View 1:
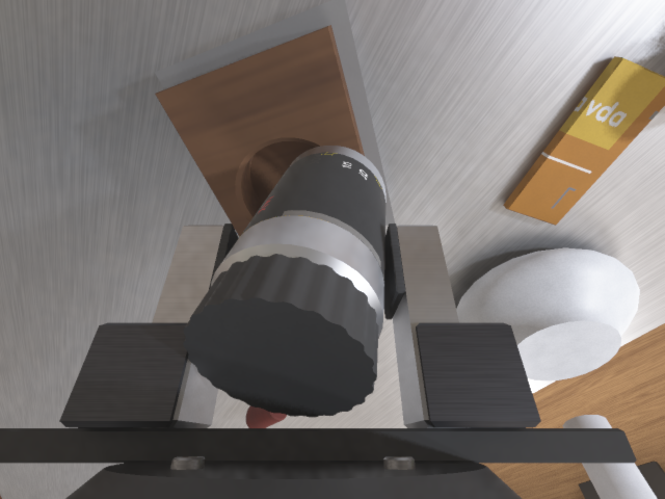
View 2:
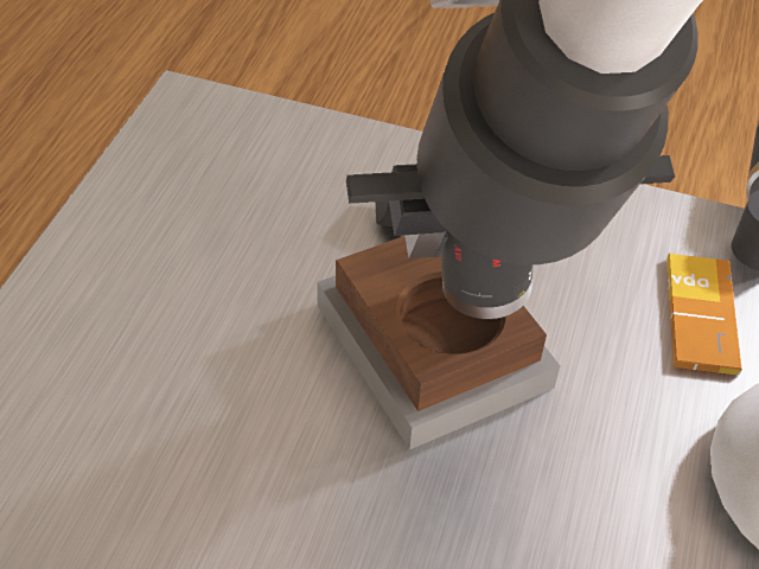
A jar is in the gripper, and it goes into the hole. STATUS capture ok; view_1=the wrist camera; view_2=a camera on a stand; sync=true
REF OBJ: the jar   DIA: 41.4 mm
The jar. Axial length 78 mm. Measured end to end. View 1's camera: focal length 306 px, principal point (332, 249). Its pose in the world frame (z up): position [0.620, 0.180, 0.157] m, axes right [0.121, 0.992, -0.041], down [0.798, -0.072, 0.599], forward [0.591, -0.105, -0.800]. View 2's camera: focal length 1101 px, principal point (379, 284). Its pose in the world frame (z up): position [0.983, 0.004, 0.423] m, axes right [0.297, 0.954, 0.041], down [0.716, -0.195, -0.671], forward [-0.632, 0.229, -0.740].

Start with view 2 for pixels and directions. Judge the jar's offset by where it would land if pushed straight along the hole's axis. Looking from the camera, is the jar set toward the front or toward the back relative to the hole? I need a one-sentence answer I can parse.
It is set toward the back.
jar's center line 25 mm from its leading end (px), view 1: (323, 228)
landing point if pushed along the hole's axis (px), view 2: (485, 298)
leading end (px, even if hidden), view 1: (333, 195)
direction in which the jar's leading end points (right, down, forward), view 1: [0.15, -0.59, 0.80]
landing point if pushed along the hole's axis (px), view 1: (334, 186)
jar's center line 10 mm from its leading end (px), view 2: (487, 273)
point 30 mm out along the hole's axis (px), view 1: (282, 236)
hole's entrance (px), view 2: (451, 311)
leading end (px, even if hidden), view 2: (486, 287)
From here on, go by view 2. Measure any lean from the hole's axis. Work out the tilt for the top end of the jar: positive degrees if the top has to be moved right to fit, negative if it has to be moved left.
+6°
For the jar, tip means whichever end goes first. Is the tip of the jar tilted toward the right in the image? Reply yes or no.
yes
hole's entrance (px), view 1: (294, 197)
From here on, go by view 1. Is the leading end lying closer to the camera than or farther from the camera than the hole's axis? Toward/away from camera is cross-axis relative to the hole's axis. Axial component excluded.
closer
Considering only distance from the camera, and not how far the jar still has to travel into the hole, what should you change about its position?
Move it farther from the camera
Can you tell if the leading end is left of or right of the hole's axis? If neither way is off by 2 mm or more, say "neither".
right
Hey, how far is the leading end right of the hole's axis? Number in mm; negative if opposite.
16.1
